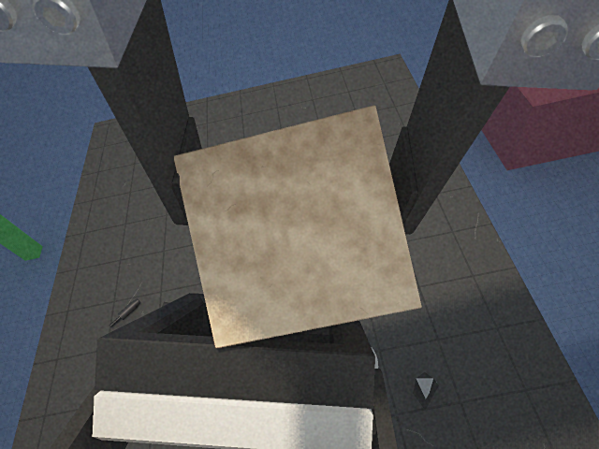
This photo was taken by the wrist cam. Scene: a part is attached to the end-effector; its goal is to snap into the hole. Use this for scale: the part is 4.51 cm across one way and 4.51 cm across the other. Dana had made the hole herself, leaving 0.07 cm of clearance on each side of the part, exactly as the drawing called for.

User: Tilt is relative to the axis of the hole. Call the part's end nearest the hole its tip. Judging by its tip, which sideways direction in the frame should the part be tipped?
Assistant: Left

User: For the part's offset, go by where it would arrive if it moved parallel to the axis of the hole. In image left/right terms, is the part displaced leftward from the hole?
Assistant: No

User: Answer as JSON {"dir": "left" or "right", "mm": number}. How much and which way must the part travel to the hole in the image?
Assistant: {"dir": "left", "mm": 18.5}

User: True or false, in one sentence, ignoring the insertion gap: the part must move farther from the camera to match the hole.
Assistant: True, it must move farther from the camera.
